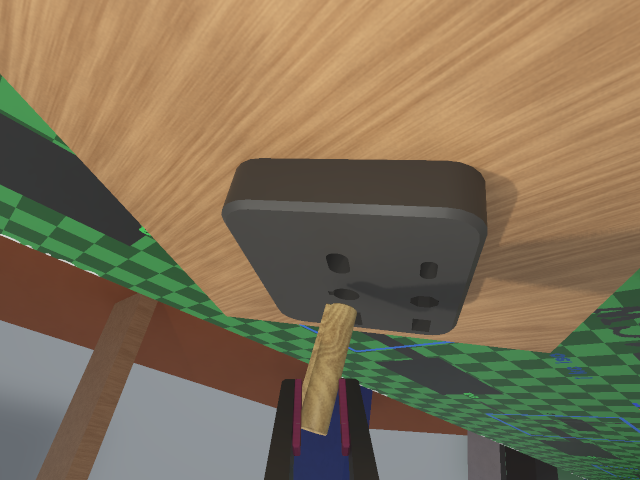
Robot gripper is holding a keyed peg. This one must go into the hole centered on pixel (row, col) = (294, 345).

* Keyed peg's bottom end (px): (343, 308)
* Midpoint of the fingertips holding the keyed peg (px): (320, 383)
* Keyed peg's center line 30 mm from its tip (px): (319, 399)
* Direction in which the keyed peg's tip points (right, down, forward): [0.28, -0.84, 0.47]
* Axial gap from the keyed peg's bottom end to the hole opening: 9.9 mm
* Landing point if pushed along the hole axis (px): (347, 282)
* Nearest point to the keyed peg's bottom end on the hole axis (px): (342, 319)
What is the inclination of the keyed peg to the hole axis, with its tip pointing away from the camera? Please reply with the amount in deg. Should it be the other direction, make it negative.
-1
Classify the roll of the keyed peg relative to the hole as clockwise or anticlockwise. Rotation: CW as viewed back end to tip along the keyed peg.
Clockwise
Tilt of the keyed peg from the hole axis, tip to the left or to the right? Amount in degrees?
Right, 6°
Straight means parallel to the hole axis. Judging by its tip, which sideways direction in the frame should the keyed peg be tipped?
Left
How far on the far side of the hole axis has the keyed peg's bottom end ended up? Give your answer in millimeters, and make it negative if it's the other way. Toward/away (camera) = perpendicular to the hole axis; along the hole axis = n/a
-11.0
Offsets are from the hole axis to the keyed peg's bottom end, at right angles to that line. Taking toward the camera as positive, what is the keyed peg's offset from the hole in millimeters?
11.0 mm
